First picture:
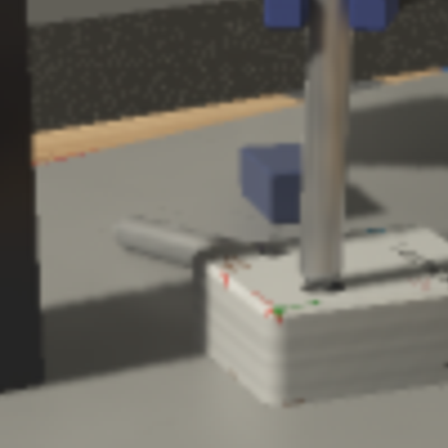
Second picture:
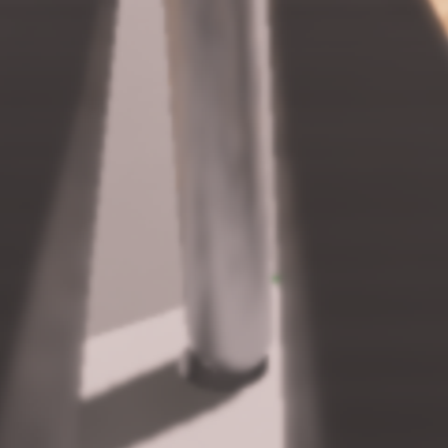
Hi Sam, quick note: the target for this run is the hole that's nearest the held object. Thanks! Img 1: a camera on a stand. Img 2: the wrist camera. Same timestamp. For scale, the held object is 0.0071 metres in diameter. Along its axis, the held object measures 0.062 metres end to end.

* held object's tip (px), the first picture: (319, 285)
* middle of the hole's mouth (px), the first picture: (323, 287)
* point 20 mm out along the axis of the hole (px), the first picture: (321, 167)
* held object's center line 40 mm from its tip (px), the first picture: (329, 42)
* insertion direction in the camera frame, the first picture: [-0.01, 0.96, 0.27]
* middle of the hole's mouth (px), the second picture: (223, 362)
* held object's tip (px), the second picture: (232, 364)
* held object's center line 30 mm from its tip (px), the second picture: (211, 21)
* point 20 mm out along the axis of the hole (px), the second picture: (223, 138)
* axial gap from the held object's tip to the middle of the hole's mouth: 0.2 mm
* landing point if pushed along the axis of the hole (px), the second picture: (232, 366)
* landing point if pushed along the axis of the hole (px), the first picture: (319, 286)
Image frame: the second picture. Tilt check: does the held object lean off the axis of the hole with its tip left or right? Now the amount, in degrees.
right, 3 degrees
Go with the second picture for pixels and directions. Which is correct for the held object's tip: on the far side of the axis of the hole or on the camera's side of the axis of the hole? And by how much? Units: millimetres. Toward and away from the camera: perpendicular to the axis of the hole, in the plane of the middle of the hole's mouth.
camera's side, 0.5 mm
